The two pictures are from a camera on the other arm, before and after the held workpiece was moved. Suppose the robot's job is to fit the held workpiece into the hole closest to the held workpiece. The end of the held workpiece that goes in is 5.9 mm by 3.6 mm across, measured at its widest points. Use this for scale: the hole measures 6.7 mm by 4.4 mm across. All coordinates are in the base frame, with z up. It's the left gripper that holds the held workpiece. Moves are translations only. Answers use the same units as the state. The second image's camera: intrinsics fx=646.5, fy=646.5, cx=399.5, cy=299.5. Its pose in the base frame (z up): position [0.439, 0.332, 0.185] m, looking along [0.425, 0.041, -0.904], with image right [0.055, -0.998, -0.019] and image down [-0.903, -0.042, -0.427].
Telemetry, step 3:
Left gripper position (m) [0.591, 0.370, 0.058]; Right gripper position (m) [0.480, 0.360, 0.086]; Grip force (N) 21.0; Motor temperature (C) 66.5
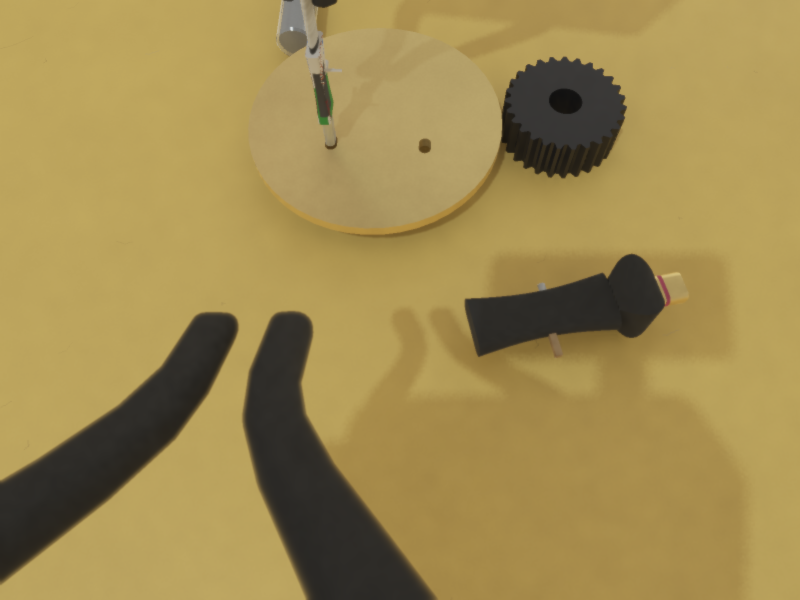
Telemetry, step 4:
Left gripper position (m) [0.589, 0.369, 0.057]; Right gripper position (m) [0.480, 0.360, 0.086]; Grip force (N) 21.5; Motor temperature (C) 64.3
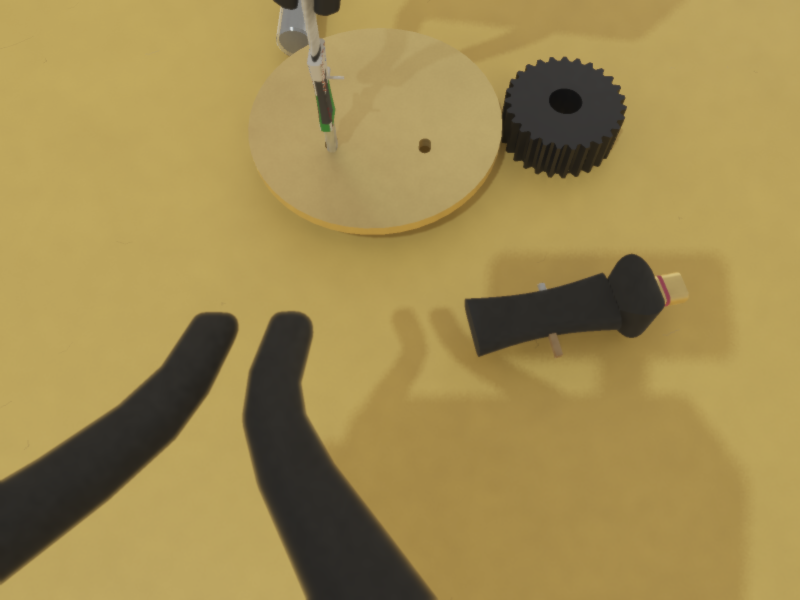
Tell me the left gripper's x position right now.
0.589
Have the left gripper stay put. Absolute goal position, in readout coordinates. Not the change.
[0.589, 0.369, 0.057]
